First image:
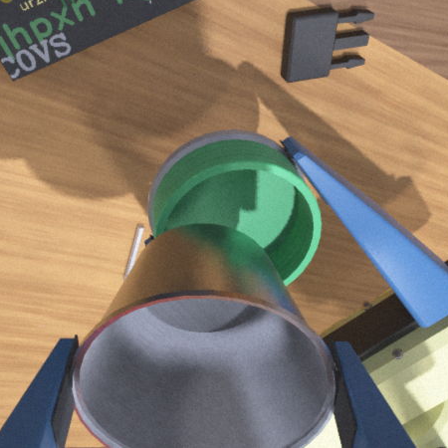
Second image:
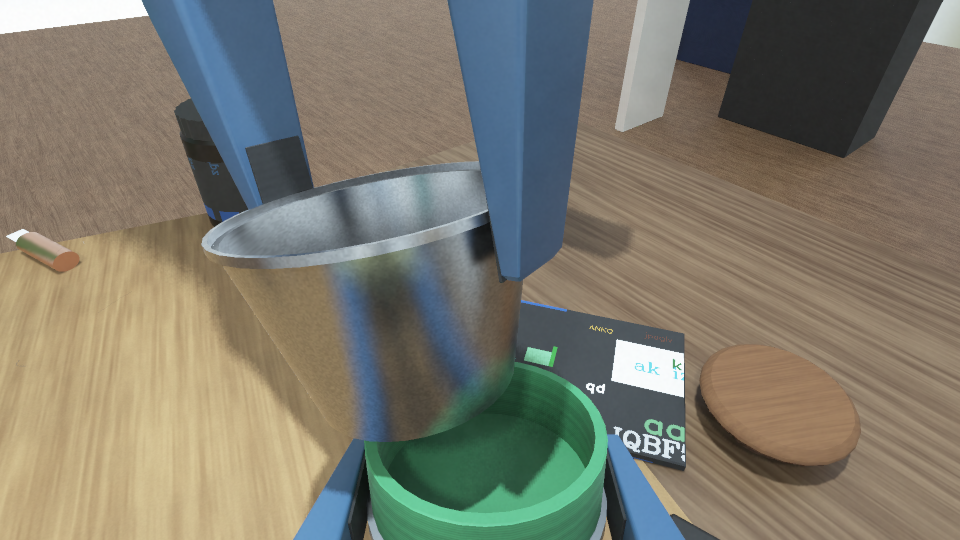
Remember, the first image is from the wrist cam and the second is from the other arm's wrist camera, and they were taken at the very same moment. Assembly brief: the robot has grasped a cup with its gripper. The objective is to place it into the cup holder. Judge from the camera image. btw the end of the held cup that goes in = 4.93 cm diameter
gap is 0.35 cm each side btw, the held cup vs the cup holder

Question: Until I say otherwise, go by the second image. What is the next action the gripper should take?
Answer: Tilt the cup's rear end 8° right and 3° toward the camera, pivoting on its leading end. Shift the cup 16.7 mm right and 3.9 mm toward the camera. Then push it straight in.
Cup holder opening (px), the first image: (239, 238)
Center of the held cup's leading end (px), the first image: (203, 281)
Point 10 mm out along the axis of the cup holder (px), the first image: (244, 253)
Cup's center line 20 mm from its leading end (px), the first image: (203, 323)
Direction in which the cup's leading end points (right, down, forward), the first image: [0.03, -0.49, 0.87]
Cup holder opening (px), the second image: (485, 424)
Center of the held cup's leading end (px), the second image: (418, 376)
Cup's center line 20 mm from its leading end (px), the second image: (402, 306)
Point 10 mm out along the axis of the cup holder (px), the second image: (485, 393)
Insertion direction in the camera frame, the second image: [0.02, 0.92, 0.40]
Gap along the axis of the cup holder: 13.3 mm
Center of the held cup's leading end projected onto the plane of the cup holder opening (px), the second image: (421, 418)
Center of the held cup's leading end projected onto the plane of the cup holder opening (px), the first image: (198, 259)
